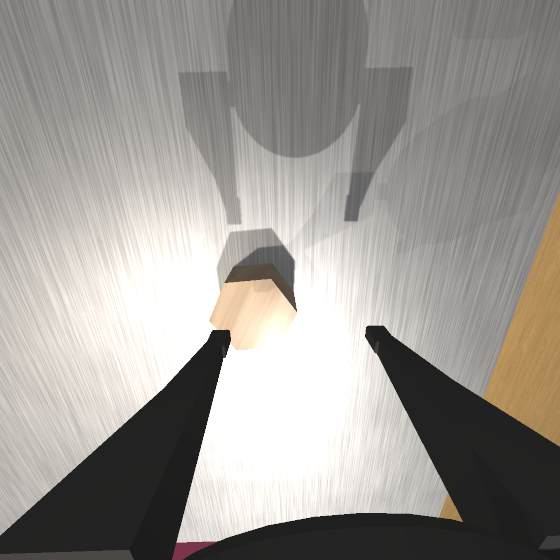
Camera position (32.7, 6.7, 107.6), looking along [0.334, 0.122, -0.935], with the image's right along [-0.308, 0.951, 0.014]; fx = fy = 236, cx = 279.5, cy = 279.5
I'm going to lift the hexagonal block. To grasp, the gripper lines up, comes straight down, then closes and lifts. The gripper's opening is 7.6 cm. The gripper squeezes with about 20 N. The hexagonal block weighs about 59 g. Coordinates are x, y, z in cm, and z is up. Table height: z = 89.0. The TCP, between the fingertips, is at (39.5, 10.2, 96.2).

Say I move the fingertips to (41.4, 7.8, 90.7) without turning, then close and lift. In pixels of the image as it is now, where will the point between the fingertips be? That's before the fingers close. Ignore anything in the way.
(256, 305)

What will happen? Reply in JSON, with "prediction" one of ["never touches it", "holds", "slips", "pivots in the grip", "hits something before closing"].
{"prediction": "holds"}

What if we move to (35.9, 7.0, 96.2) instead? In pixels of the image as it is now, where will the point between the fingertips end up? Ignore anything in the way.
(261, 258)

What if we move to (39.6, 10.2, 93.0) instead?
(293, 308)

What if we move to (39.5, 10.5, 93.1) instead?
(299, 309)

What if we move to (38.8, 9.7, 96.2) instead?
(294, 321)
